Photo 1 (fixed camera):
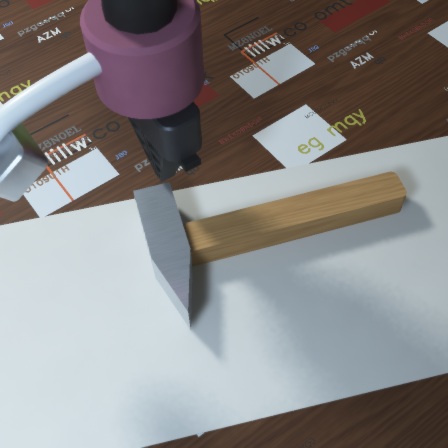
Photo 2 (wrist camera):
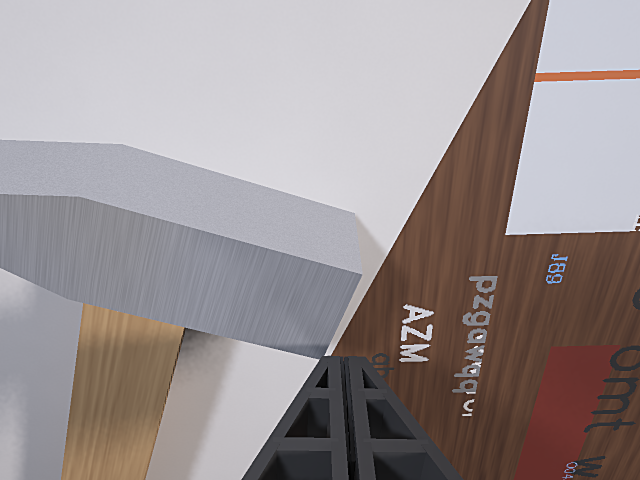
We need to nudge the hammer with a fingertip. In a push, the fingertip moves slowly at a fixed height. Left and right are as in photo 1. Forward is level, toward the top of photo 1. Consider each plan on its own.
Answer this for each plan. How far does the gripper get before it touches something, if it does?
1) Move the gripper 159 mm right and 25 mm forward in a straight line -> All the way
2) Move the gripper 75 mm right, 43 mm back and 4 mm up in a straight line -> All the way
